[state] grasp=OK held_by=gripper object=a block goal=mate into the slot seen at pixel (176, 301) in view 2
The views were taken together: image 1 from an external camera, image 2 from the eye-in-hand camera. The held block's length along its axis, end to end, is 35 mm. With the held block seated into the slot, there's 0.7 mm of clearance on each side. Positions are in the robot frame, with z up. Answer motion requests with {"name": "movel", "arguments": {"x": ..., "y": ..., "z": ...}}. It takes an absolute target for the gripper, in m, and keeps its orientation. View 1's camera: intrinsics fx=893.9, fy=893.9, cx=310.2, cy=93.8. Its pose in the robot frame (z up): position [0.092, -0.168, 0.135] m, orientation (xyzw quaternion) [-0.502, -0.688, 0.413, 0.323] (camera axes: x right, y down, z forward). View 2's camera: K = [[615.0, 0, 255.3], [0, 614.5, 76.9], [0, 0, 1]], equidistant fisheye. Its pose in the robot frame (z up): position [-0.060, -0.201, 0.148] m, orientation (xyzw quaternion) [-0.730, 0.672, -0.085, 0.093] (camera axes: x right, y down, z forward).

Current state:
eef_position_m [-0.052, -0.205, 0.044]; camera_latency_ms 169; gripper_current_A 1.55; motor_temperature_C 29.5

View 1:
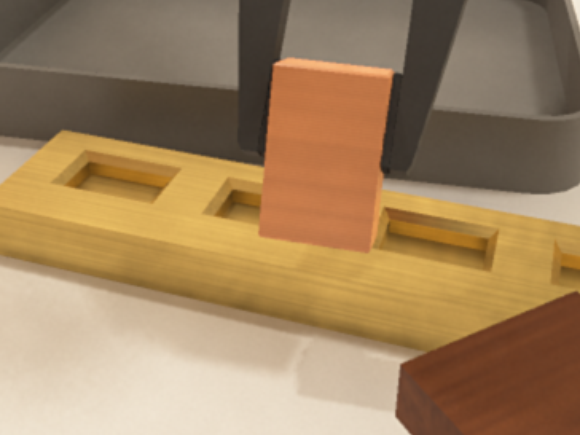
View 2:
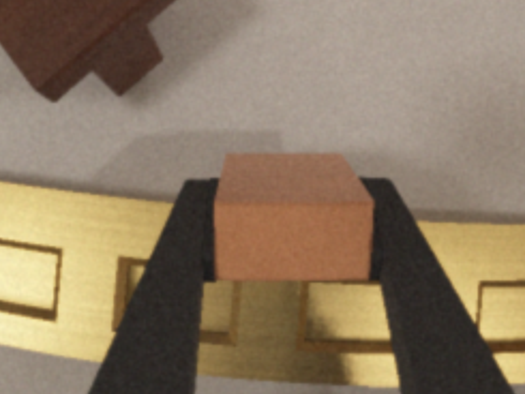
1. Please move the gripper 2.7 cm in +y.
{"name": "movel", "arguments": {"x": -0.052, "y": -0.178, "z": 0.044}}
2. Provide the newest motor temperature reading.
29.5 C
